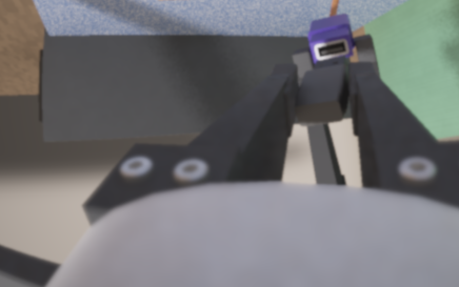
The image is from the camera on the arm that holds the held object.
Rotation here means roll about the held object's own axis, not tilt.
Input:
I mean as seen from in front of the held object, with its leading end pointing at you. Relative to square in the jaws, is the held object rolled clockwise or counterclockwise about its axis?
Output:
clockwise
